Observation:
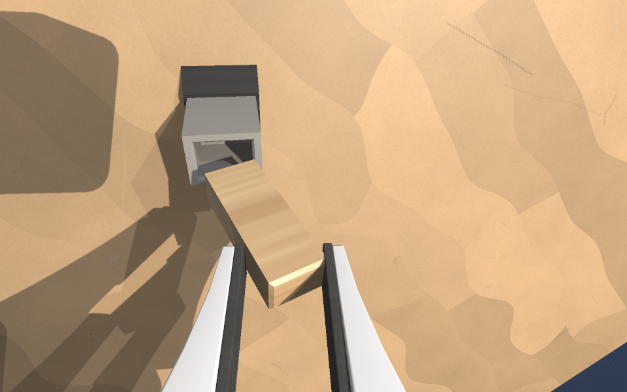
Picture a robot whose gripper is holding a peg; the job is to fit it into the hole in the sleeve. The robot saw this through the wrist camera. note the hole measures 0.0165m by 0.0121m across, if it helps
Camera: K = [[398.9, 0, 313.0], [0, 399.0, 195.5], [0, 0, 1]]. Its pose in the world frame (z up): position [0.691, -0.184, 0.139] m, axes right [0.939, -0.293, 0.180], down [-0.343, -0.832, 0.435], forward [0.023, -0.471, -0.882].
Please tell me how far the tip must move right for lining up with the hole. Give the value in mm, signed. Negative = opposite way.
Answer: -1.4
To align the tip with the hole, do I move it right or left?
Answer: left
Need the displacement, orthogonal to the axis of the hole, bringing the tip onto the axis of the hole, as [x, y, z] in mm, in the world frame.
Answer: [-0.1, 3.6, 0.8]
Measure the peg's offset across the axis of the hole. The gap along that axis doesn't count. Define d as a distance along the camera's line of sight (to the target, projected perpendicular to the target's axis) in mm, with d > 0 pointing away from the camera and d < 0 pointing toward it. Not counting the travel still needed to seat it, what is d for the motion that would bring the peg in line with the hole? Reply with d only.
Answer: -3.4
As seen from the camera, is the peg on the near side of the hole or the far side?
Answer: far
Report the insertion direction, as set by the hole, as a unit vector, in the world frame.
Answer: [0.07, 0.23, -0.97]
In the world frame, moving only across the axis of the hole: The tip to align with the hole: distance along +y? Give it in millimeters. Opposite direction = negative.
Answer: 3.6
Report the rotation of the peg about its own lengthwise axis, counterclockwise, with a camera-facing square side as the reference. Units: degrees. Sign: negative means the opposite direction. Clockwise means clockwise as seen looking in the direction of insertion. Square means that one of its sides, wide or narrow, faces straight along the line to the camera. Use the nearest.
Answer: -20
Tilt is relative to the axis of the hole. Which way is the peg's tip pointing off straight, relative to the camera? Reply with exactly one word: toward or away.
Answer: toward
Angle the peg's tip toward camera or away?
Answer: away
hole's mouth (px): (224, 159)
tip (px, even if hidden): (230, 178)
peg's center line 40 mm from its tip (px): (295, 280)
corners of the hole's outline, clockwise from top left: (193, 143), (251, 140), (253, 174), (198, 178)
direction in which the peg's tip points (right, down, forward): [-0.51, -0.62, 0.60]
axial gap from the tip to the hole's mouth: 4.7 mm
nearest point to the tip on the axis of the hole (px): (224, 169)
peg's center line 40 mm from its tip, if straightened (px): (233, 289)
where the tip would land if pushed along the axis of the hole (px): (229, 169)
